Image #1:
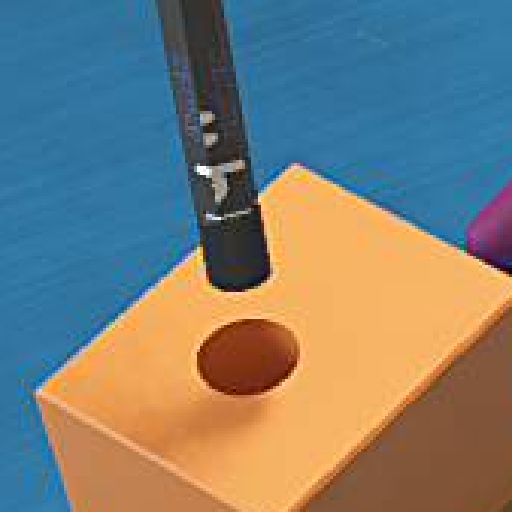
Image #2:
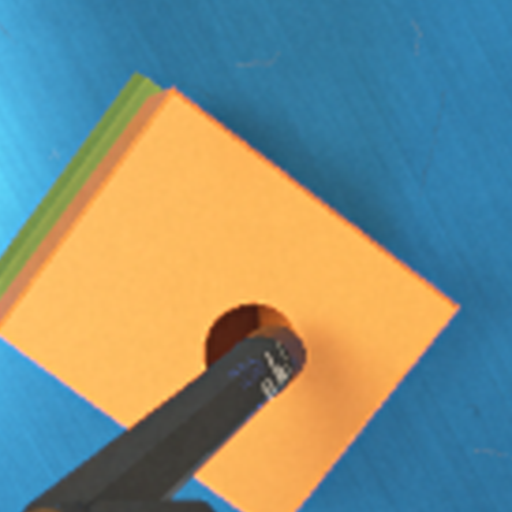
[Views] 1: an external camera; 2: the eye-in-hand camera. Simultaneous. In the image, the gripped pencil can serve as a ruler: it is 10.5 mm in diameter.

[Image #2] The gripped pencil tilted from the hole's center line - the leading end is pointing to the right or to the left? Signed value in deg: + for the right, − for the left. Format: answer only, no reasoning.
21
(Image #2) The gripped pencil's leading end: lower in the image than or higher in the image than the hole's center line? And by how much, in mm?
higher, 2 mm
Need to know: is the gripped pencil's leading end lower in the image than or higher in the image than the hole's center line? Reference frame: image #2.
higher
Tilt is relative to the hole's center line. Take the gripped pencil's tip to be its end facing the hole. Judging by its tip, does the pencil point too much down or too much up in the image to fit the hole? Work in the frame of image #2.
up
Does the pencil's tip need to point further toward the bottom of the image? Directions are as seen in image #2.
Yes
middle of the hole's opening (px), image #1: [248, 356]
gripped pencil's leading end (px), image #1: [240, 281]
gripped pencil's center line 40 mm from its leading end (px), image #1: [199, 55]
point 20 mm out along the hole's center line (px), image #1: [229, 276]
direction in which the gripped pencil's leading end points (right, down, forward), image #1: [0.06, 0.88, 0.47]
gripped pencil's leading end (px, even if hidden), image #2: [276, 354]
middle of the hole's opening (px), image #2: [251, 350]
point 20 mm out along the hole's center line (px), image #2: [269, 366]
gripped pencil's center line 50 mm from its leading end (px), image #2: [203, 417]
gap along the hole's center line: 20 mm
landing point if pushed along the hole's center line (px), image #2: [257, 339]
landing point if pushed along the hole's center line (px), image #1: [259, 361]
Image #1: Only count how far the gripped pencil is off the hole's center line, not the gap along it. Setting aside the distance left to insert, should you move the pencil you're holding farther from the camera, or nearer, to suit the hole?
Farther
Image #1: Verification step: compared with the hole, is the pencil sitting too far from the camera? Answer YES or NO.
NO
